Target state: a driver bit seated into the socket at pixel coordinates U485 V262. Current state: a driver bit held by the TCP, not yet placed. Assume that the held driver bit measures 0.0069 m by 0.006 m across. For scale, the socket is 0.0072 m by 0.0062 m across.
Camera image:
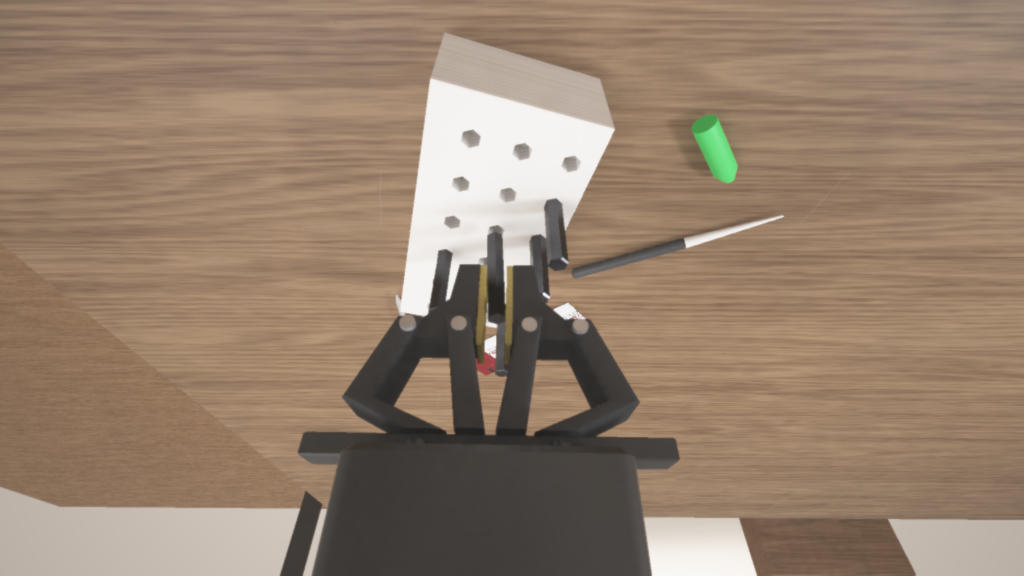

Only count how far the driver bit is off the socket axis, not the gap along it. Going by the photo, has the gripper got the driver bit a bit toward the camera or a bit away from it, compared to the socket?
A bit toward the camera, 20.6 mm.
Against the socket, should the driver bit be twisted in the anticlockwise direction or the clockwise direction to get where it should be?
clockwise
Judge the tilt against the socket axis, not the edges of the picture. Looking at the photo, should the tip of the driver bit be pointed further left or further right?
It should be pointed further right.
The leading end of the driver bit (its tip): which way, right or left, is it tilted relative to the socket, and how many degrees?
Left, 3°
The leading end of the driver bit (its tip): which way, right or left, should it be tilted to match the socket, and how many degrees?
Right, 3°
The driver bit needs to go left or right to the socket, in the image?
Left
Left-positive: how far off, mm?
-3.1 mm
